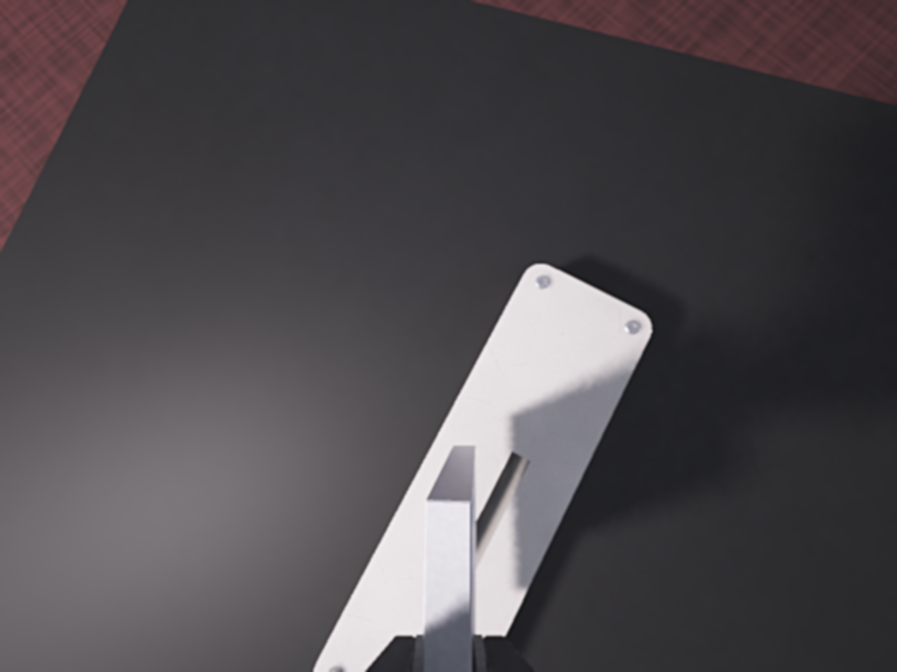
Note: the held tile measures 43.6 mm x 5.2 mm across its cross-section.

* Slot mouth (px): (483, 531)
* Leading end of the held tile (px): (464, 545)
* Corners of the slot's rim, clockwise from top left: (511, 451), (530, 461), (452, 616), (433, 604)
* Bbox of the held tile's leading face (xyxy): [451, 444, 475, 655]
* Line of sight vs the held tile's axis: 21°
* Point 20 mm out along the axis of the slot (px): (488, 570)
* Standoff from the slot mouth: 14.8 mm
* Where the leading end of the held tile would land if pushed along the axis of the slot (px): (463, 520)

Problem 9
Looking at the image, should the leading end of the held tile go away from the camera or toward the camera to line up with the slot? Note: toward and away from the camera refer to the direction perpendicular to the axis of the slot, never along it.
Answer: Away

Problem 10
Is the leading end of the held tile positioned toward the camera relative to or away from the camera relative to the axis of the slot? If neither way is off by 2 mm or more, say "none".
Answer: Toward

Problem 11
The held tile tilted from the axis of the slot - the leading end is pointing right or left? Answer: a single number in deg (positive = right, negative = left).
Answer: 3

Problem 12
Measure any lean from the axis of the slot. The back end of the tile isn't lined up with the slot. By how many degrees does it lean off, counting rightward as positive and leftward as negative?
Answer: -3°

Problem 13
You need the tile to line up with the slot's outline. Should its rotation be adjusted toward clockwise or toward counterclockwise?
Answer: It should be adjusted toward clockwise.

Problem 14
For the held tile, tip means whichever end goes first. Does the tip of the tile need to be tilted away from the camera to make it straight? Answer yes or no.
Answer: no

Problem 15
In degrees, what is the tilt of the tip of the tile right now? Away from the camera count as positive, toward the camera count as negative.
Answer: +2°
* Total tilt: 3°
